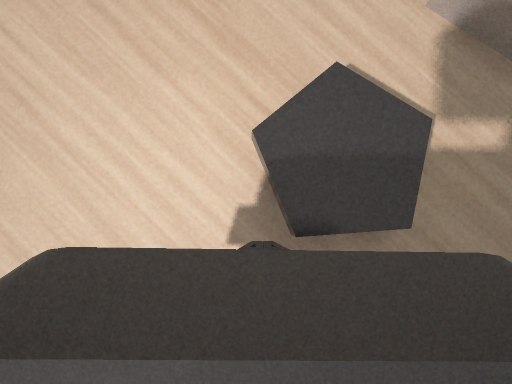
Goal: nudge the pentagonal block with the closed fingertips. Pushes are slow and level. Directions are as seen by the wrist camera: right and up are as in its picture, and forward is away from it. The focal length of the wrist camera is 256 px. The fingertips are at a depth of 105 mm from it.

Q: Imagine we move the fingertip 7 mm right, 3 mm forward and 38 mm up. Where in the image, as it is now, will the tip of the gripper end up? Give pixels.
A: [279, 153]

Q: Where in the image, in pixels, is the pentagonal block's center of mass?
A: [340, 157]

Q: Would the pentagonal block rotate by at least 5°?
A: Yes

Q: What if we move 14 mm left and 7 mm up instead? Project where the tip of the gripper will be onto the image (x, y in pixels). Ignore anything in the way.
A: [229, 227]

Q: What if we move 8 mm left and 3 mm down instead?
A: [242, 252]
